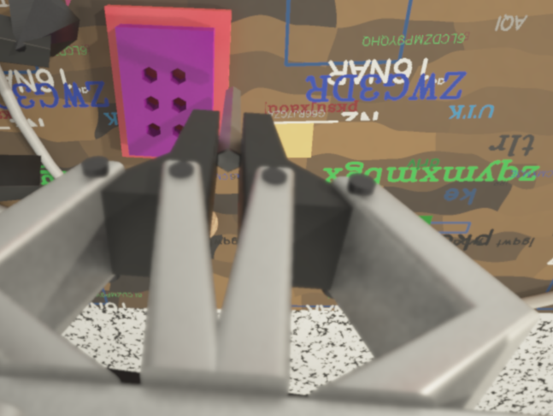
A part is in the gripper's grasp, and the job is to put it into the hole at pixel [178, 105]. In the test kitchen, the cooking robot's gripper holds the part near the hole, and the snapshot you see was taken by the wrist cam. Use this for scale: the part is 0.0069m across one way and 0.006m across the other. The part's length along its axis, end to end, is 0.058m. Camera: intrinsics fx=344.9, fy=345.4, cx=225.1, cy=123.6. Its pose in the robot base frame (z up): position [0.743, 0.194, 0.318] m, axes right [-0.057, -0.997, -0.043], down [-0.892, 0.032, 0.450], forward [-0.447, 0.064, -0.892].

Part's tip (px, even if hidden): (232, 94)
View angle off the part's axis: 16°
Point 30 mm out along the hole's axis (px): (165, 138)
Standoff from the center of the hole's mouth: 8.3 mm

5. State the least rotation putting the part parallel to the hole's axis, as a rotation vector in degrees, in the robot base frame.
[-1, -5, 0]

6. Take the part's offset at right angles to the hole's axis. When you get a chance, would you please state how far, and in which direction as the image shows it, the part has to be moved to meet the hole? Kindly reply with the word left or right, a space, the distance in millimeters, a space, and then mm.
left 21.0 mm

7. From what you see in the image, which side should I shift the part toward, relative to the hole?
The left

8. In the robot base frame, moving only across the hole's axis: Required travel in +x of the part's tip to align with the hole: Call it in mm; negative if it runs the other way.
-7.5

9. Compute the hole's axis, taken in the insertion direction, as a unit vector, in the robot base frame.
[0.00, 0.00, -1.00]

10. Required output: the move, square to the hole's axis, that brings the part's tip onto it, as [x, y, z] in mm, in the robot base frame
[-7.5, 24.5, 0.0]

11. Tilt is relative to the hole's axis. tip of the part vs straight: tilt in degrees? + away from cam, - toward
+5°

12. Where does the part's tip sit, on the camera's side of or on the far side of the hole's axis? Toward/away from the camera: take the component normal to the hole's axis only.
Camera's side
